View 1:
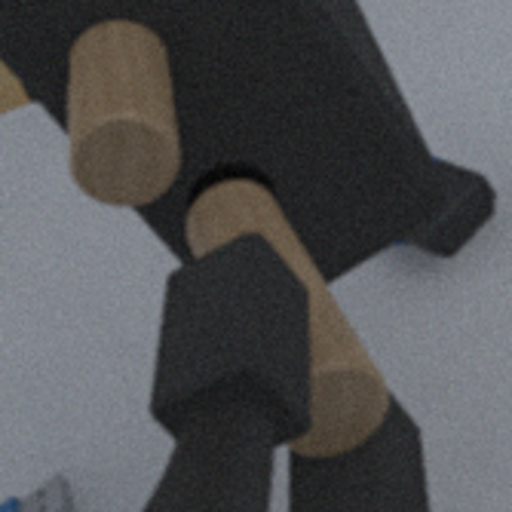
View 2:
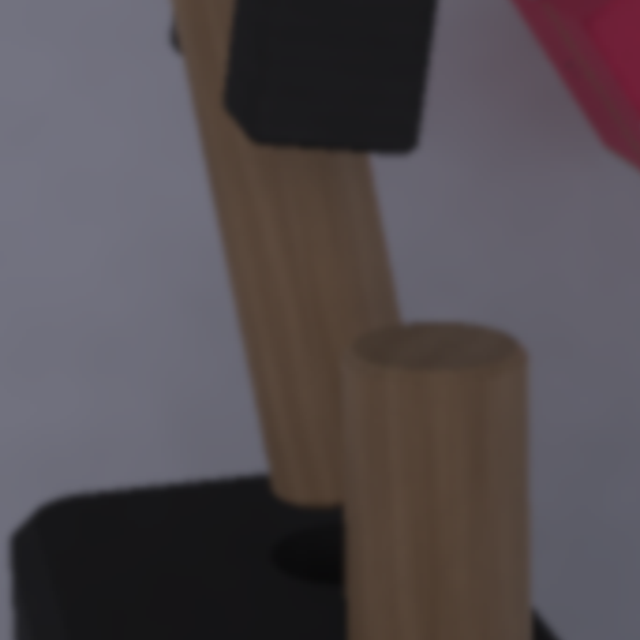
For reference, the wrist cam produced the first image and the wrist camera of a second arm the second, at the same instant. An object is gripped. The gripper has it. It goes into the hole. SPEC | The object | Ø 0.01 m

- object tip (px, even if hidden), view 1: (230,220)
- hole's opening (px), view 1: (232,202)
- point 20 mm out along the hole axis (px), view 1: (253,311)
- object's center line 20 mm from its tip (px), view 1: (286,322)
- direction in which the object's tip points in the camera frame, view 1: [-0.28, -0.41, 0.87]
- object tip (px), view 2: (352,479)
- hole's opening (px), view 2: (350,552)
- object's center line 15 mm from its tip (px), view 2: (305,251)
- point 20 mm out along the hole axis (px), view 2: (343,247)
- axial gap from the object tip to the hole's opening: 5.4 mm
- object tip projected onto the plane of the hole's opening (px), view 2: (354,561)
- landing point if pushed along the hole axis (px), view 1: (225,194)
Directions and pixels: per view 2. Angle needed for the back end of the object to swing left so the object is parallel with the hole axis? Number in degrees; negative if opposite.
-10
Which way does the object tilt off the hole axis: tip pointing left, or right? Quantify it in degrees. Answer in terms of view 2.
10° right
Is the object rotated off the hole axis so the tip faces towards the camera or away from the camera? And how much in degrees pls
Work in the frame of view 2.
0°
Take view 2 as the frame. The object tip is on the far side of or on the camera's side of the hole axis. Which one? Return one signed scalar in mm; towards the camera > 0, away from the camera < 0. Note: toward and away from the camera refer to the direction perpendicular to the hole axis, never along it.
1.4
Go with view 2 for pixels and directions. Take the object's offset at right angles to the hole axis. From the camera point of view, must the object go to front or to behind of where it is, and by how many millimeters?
To behind, 1.4 mm
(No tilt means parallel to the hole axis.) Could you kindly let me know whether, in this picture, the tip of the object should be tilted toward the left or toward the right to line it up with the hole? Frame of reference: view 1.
The tip should be tilted toward the right.
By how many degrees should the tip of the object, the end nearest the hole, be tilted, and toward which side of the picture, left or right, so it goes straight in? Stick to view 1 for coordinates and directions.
9° to the right
